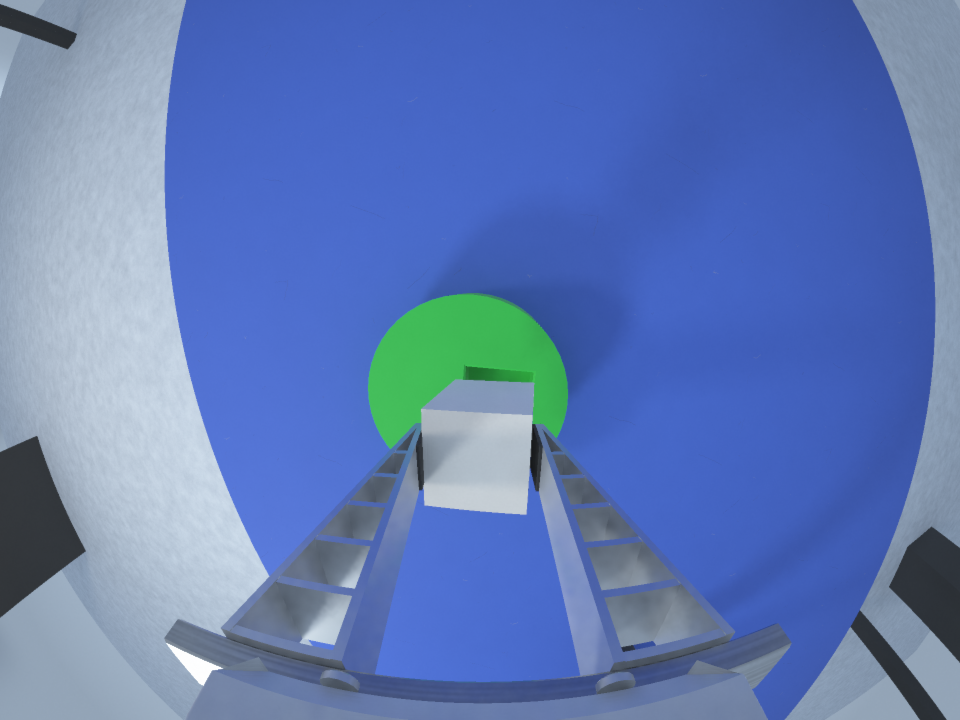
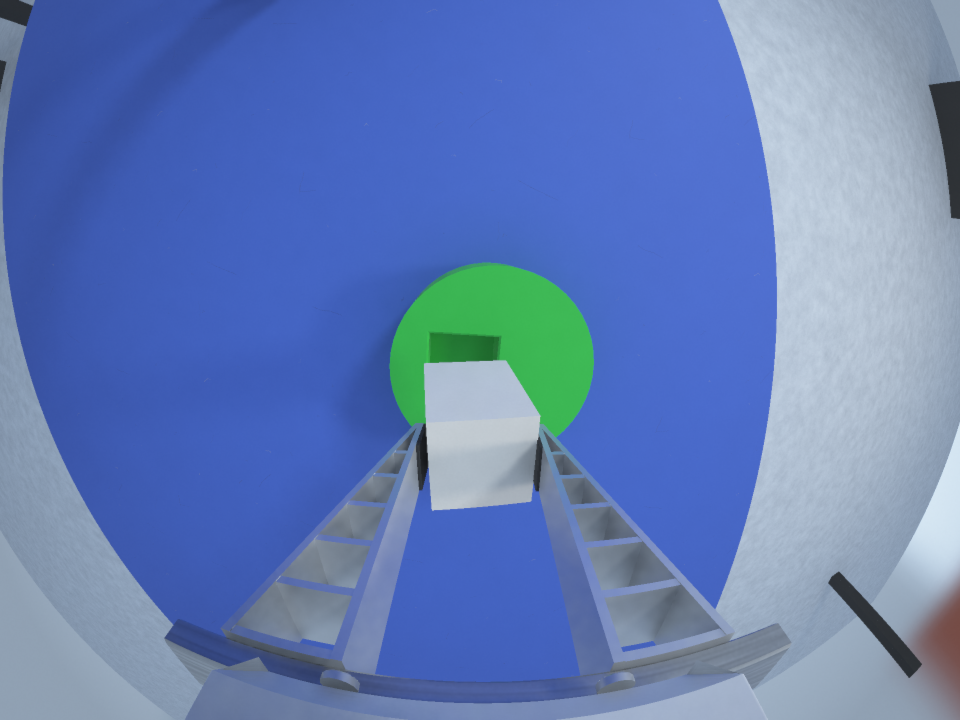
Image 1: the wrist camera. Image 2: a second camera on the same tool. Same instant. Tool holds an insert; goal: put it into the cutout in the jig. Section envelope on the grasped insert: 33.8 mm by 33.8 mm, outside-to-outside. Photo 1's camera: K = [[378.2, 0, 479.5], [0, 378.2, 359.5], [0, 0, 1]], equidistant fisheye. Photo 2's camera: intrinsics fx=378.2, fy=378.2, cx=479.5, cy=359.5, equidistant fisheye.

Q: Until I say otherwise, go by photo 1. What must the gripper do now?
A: Swing the insert's back end 5 degrees right and 3 degrees away from the camera, pivoting on its leading end. Twist it 4 degrees clockwise, as seen from its back end. Shift the insert 0.7 mm right and 2.6 mm away from the camera. Then push it straight in.
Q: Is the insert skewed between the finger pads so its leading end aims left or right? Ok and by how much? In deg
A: right, 9 degrees
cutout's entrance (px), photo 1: [496, 402]
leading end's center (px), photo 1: [493, 419]
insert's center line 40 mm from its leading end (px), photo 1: [479, 453]
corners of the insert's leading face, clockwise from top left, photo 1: [455, 379], [534, 382], [530, 457], [455, 452]
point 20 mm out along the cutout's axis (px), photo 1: [495, 414]
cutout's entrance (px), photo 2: [462, 368]
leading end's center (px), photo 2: [465, 399]
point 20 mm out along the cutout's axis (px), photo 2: [463, 382]
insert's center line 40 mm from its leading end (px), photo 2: [479, 450]
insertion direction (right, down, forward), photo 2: [-0.07, -0.29, 0.96]
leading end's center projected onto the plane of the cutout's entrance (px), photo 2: [463, 373]
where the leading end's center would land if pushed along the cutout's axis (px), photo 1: [495, 397]
